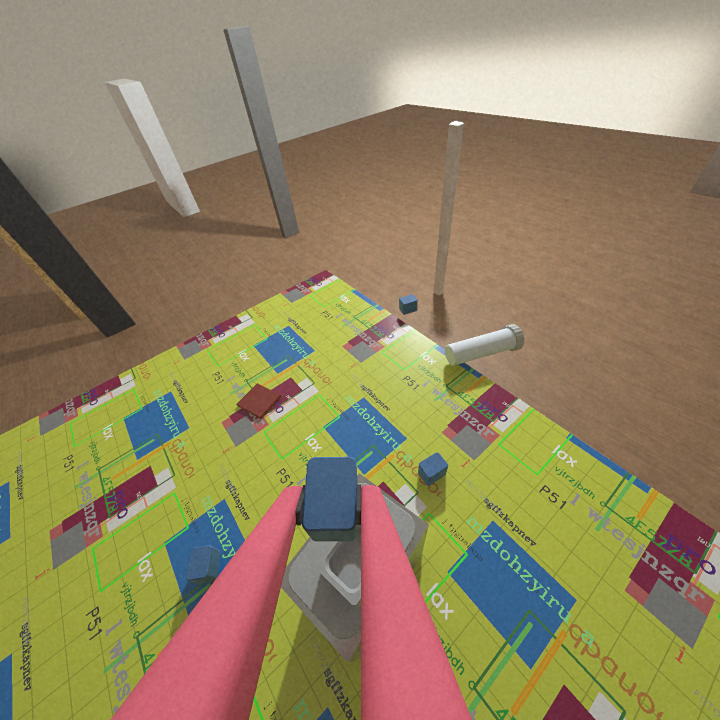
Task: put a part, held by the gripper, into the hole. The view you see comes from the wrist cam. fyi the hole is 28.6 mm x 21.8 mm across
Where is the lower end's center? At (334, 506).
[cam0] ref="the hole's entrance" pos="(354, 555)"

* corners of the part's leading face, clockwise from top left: (316, 476), (356, 476), (356, 539), (311, 540)
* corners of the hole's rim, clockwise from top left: (355, 523), (383, 546), (353, 592), (325, 564)
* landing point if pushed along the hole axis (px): (356, 552)

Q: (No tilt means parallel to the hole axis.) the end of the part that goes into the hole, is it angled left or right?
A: left

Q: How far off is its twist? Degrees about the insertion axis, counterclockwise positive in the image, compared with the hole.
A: +38.5

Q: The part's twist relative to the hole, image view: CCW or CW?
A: CCW
